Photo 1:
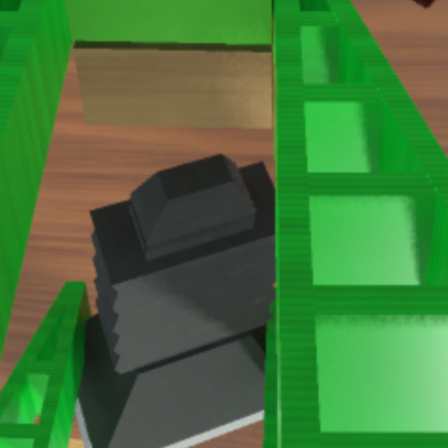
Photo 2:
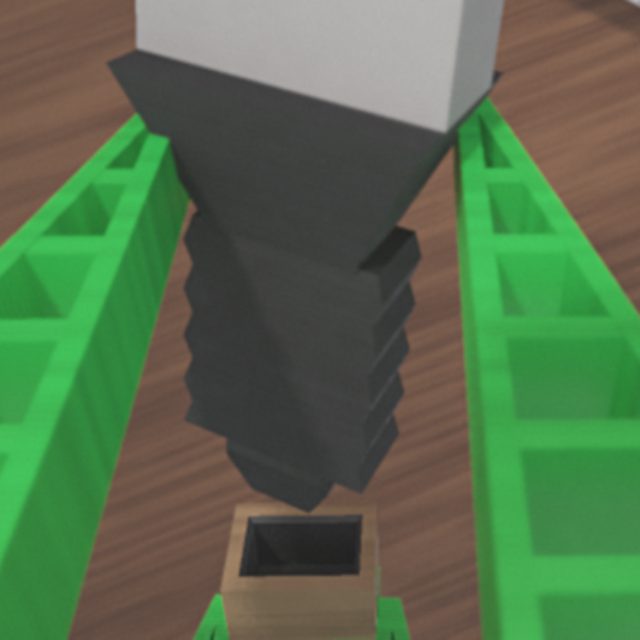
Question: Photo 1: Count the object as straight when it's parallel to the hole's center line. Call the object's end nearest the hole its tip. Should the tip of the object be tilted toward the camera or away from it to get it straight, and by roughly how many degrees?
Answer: Away from the camera, 7°
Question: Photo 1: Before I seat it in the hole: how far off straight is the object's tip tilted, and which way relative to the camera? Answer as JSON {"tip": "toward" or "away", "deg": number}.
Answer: {"tip": "toward", "deg": 7}
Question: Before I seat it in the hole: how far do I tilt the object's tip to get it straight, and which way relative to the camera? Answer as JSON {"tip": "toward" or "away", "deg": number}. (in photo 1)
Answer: {"tip": "away", "deg": 7}
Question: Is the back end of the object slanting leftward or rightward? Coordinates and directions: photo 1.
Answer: It slants leftward.
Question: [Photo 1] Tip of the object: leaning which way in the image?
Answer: Right
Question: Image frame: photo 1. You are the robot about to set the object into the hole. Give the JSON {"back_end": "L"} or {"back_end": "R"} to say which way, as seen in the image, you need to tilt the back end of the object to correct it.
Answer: {"back_end": "R"}
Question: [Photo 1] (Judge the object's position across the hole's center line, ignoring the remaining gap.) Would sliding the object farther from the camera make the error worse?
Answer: No
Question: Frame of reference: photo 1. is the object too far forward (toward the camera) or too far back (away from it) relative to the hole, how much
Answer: too far forward, 1.9 mm
